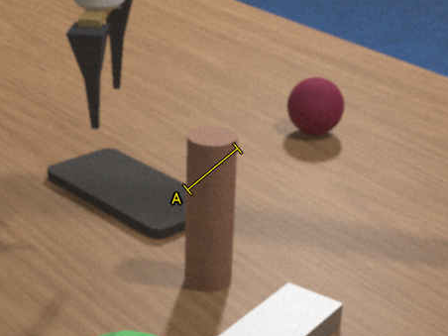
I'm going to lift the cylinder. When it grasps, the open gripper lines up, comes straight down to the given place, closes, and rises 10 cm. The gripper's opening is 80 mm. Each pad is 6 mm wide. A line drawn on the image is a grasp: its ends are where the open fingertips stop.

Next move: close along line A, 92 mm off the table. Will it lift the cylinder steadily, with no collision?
Yes.
